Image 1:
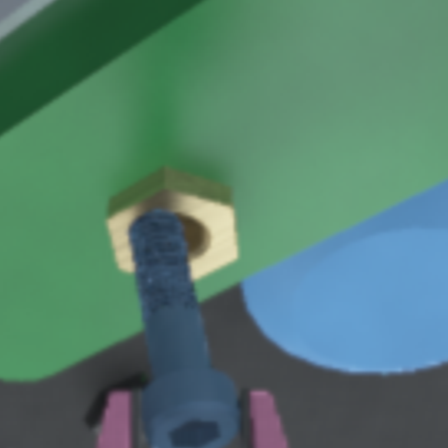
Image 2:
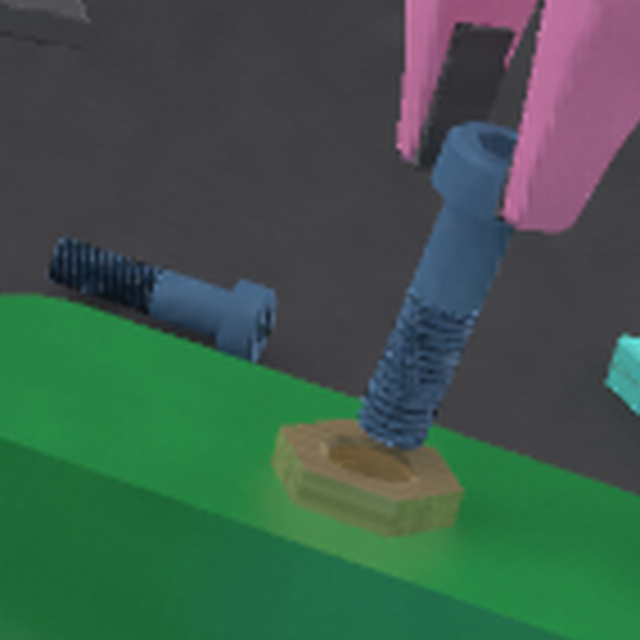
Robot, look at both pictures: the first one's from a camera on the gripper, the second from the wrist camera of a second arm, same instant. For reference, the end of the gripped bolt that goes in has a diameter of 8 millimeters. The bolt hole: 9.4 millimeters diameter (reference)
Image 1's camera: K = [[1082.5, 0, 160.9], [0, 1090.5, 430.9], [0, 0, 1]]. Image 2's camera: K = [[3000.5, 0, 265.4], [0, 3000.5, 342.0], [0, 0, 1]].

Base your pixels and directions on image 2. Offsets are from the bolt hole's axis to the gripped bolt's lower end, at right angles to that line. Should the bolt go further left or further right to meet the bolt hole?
left
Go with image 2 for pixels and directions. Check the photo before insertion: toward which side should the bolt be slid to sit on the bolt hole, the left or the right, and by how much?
The left, 1.1 mm
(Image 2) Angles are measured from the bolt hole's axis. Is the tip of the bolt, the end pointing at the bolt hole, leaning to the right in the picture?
No
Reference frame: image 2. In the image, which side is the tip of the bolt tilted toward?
Left
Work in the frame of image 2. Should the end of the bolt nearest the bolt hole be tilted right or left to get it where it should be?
right
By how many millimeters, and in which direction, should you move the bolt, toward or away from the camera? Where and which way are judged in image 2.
5.0 mm toward the camera
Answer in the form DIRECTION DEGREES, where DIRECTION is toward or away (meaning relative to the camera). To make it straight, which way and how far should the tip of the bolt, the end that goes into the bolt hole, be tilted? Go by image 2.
toward 6
